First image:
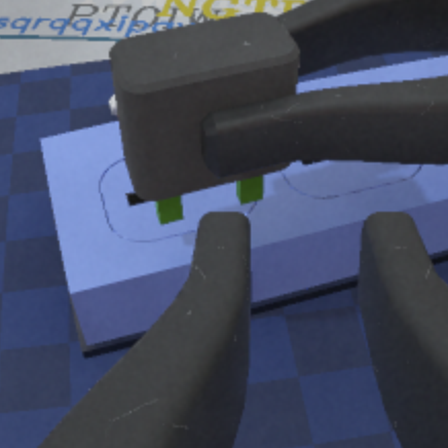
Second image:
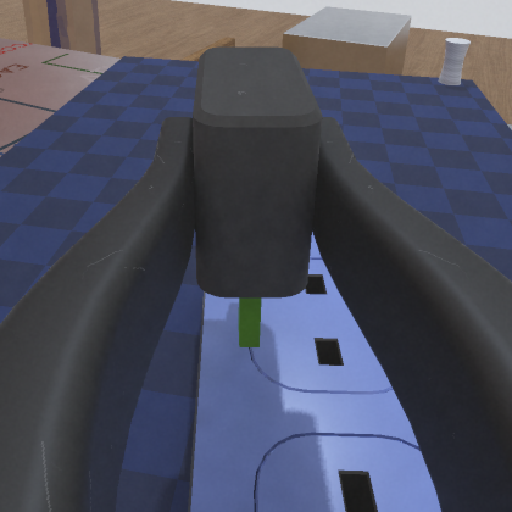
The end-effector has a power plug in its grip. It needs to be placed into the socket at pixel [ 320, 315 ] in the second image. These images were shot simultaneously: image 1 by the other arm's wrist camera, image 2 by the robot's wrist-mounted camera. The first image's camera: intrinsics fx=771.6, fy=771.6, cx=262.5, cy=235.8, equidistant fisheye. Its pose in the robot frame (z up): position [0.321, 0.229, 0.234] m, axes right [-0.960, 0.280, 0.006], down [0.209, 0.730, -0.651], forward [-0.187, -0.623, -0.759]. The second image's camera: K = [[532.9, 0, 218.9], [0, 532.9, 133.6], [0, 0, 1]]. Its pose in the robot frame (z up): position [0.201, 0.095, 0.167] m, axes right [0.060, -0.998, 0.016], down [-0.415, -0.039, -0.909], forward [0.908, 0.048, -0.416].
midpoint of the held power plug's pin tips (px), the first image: (210, 208)
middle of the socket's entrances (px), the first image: (177, 188)
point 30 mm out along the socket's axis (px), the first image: (169, 107)
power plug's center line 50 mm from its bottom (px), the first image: (203, 55)
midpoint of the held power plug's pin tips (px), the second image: (246, 299)
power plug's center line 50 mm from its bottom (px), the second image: (251, 88)
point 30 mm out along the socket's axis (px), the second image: (334, 207)
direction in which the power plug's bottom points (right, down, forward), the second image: [0.00, 0.91, 0.42]
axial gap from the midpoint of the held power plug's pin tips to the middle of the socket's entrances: 8.7 mm
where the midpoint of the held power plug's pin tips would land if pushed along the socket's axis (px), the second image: (244, 328)
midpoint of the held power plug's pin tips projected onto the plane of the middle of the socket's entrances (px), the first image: (211, 229)

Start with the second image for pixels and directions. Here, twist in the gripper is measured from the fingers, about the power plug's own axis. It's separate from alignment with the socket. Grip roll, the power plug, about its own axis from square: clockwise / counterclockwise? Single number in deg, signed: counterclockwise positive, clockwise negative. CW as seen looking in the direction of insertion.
0

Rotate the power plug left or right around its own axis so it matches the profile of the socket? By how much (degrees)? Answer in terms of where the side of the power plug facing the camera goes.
left, 1°

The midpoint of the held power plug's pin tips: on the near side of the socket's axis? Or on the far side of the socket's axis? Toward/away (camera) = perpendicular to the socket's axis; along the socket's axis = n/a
near side

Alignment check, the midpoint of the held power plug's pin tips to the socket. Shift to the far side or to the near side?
far side

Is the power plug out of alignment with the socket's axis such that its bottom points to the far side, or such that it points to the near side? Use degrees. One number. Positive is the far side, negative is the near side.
1

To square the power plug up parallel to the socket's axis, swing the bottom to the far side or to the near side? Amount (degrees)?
near side, 1°
